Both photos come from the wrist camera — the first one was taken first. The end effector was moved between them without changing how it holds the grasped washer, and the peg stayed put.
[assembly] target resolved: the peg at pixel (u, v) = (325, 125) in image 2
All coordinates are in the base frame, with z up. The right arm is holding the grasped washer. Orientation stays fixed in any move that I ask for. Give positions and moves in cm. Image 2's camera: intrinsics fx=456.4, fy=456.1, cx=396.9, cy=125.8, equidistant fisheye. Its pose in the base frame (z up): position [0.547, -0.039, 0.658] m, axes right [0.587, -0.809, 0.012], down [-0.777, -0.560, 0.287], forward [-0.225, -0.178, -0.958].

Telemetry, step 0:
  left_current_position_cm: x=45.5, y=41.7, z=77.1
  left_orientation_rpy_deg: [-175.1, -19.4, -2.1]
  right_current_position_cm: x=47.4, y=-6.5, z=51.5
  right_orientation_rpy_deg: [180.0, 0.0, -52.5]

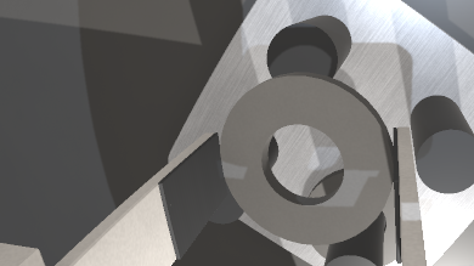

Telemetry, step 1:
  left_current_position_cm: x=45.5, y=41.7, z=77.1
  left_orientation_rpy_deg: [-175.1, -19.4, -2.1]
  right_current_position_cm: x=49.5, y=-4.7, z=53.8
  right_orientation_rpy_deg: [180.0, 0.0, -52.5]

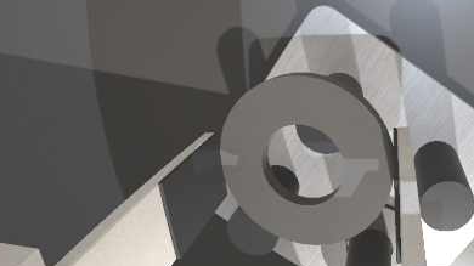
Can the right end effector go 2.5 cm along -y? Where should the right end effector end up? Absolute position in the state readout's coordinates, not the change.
x=49.5, y=-7.2, z=53.8
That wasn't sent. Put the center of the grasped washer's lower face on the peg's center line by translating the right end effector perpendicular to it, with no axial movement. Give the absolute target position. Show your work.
Now at x=49.5, y=-4.7, z=53.8
Move by x=-0.1, y=-0.1, z=0.0
x: 49.5 - 0.1 = 49.4
y: -4.7 - 0.1 = -4.8
z: 53.8 + 0.0 = 53.8
So: x=49.4, y=-4.8, z=53.8
